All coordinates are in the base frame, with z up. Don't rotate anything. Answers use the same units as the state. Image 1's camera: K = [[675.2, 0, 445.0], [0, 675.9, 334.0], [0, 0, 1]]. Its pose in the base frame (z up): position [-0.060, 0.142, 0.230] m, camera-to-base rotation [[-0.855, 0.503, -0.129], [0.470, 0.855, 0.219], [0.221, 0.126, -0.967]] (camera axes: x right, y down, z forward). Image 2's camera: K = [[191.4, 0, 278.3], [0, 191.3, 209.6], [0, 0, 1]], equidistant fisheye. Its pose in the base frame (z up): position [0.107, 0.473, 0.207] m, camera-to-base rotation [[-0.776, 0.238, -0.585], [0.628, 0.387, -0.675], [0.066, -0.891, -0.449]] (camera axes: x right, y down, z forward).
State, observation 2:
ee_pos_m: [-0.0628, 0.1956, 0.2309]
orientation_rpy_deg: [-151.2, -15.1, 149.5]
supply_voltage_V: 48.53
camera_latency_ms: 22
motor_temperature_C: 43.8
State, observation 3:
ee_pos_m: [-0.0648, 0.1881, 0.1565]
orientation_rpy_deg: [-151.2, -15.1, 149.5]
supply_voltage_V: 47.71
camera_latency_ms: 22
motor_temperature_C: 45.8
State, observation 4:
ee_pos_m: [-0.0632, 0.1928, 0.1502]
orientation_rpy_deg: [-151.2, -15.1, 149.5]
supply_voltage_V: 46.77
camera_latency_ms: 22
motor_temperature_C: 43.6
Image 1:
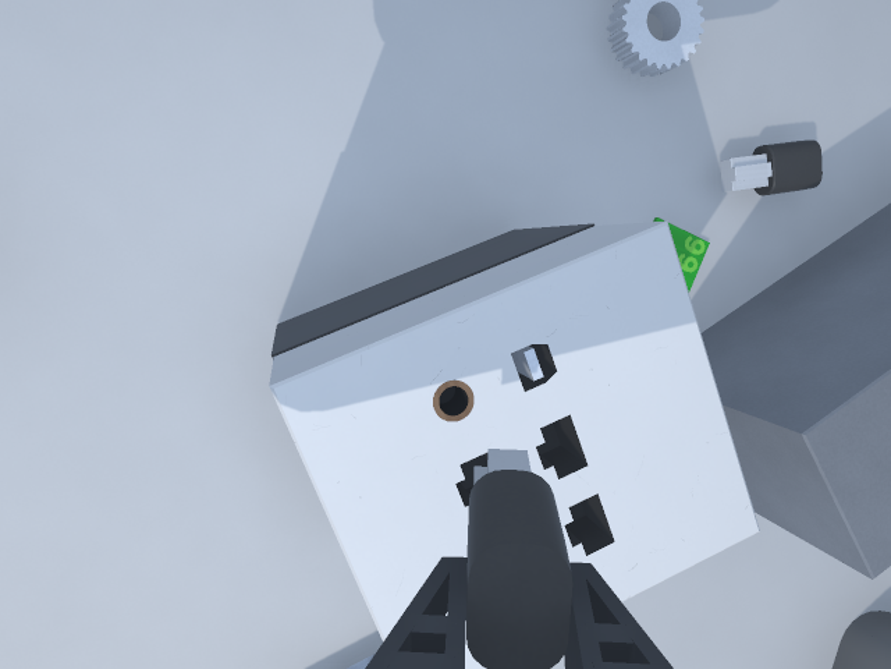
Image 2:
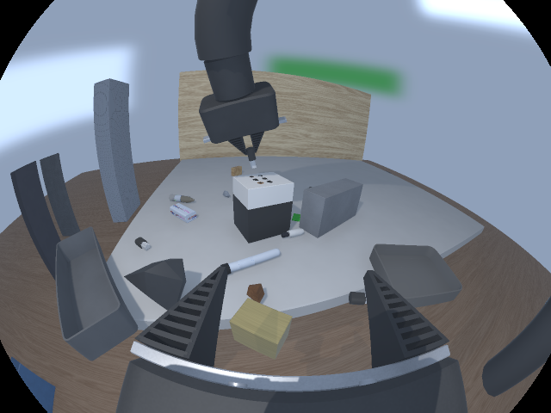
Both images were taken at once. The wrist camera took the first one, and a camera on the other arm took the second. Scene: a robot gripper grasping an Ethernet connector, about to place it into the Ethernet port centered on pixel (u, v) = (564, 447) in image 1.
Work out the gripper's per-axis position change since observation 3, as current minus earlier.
[0.0016, 0.0047, -0.0063]

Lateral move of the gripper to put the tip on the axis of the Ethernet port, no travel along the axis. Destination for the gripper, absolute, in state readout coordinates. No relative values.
[-0.0795, 0.2037, 0.1502]

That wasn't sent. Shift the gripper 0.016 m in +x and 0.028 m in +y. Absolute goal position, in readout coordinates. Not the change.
[-0.0472, 0.2208, 0.1502]
